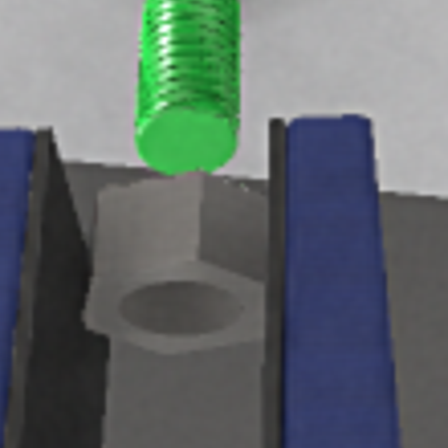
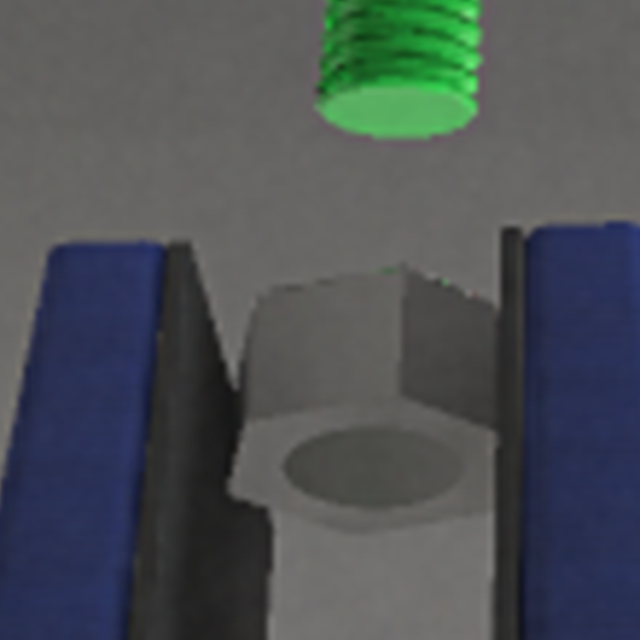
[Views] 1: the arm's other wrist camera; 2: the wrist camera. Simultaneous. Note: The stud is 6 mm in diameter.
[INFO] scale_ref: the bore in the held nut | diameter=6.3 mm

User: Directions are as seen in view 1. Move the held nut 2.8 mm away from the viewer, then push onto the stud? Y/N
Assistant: No. Swing the held nut's rear end 12.5° toward the viewer, pivoting on its leading end. Then make that move, and push it straight on.
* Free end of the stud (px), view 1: [186, 144]
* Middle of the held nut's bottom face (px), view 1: [186, 217]
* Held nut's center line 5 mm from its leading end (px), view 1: [181, 307]
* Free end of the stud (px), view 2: [396, 112]
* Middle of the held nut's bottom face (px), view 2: [381, 335]
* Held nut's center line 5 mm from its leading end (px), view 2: [374, 465]
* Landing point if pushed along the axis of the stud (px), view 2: [392, 137]
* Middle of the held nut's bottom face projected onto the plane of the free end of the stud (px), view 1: [190, 110]
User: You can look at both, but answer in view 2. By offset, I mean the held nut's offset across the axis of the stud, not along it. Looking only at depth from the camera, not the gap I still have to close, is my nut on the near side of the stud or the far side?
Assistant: It's on the far side.
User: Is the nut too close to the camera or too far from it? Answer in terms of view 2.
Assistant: Too far
